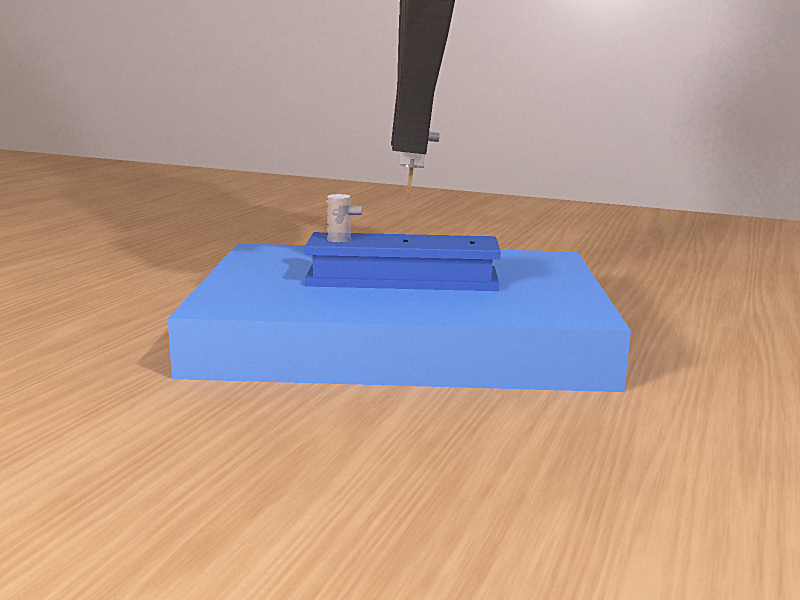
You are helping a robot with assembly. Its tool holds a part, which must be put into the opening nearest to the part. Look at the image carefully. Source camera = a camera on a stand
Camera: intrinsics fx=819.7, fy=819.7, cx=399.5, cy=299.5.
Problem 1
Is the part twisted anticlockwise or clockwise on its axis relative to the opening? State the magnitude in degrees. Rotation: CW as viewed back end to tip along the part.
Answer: Can't tell exactly from this view: somewhere between 9 deg clockwise and 39 deg anticlockwise. A closer look or another angle would help.
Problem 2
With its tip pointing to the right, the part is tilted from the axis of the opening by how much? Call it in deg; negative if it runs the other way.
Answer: -6
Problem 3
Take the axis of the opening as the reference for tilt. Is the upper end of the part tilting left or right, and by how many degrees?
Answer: Right, 6 degrees
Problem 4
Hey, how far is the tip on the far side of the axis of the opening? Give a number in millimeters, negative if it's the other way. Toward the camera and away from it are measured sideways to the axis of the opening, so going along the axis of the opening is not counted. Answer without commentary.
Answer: -1.3
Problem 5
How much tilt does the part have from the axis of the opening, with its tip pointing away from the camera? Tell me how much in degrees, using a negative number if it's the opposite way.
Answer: -2
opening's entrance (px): (405, 240)
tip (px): (407, 198)
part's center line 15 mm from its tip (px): (411, 166)
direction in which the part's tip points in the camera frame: [-0.11, 0.95, 0.28]
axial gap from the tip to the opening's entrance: 20.6 mm
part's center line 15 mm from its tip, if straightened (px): (408, 166)
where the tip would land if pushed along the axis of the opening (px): (407, 241)
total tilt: 6 deg
